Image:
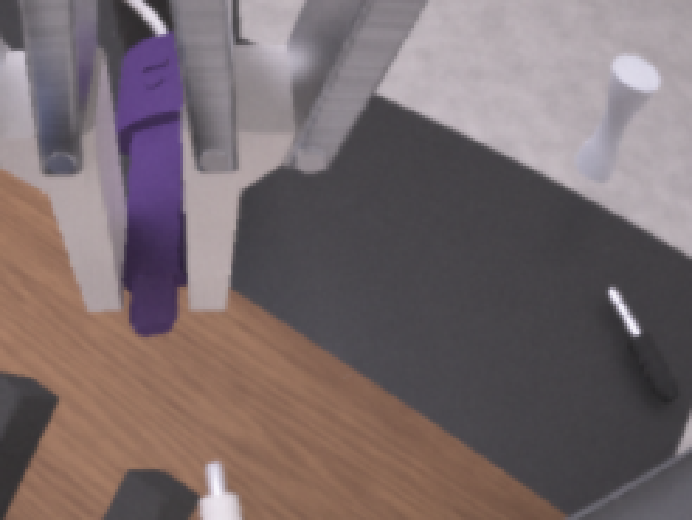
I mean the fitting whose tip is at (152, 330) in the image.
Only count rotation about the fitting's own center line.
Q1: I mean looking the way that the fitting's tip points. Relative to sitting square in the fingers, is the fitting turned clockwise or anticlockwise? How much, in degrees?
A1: Clockwise, 20.1°
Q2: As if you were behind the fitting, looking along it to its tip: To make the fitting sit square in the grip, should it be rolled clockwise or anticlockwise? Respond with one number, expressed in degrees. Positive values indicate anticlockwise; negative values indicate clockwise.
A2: +20.1
